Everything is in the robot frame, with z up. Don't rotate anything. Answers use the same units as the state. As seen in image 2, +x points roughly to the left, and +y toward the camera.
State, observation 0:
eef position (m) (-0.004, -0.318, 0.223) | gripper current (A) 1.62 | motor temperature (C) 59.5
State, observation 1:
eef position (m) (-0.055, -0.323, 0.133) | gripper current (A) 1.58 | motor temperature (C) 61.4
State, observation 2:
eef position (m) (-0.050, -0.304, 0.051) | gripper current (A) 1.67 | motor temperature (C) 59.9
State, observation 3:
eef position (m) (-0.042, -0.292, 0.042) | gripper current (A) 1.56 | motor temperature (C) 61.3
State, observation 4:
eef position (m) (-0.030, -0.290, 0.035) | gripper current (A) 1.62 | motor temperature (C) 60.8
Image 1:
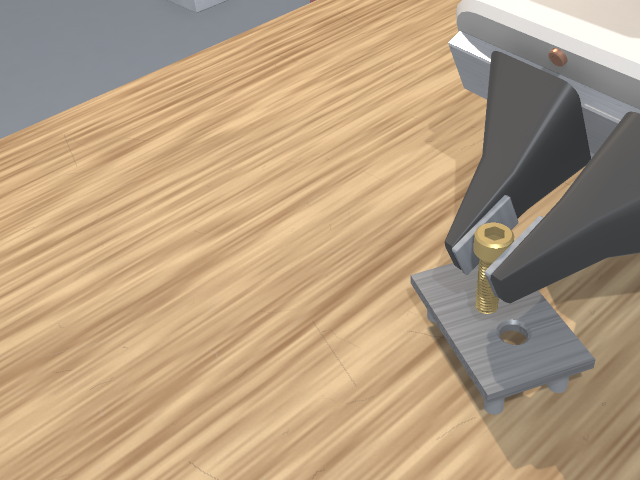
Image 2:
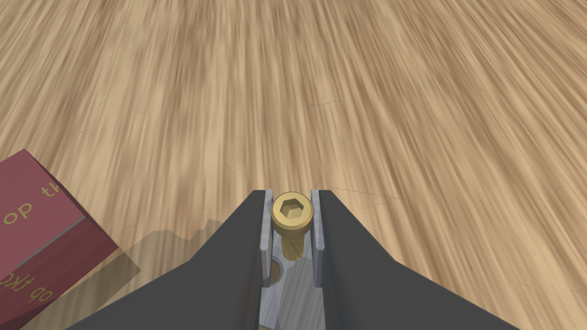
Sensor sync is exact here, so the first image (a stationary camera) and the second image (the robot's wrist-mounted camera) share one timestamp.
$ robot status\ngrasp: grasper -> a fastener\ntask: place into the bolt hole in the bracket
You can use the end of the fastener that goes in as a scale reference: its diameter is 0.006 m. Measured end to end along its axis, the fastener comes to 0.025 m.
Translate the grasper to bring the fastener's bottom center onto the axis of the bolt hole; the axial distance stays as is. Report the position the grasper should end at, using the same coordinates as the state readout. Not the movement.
(-0.023, -0.287, 0.035)
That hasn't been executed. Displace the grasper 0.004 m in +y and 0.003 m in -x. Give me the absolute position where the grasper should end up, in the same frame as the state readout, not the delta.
(-0.033, -0.286, 0.035)
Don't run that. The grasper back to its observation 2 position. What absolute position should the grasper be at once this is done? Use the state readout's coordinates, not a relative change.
(-0.050, -0.304, 0.051)
